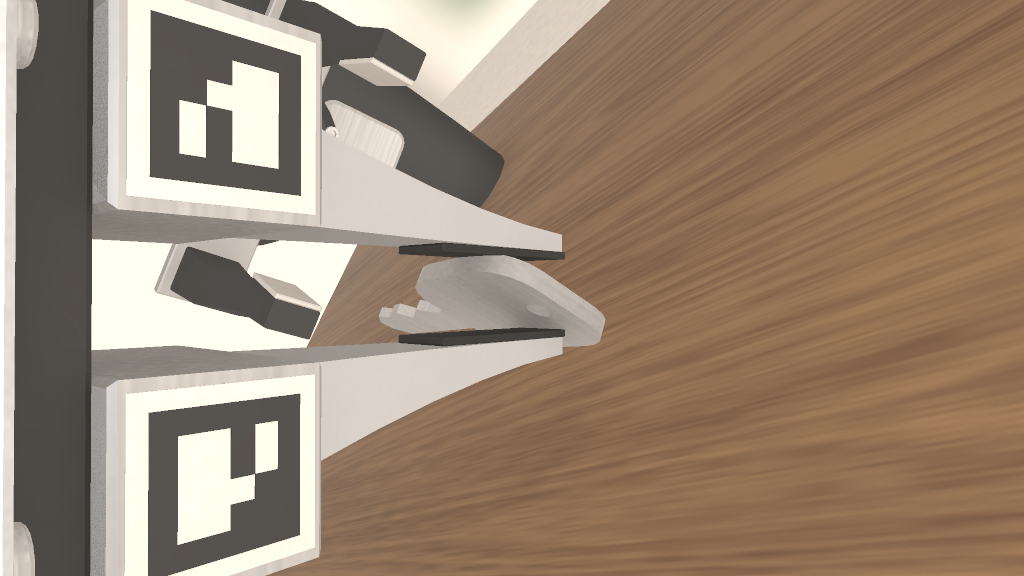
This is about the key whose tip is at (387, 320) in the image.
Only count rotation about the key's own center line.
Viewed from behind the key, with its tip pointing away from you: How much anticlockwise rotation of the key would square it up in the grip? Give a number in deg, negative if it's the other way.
27
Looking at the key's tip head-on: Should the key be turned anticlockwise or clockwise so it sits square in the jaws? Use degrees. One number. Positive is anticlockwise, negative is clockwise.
-27
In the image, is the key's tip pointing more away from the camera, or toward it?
away
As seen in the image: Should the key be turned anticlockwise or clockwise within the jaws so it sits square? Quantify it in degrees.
anticlockwise, 27°
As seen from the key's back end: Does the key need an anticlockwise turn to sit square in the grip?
yes
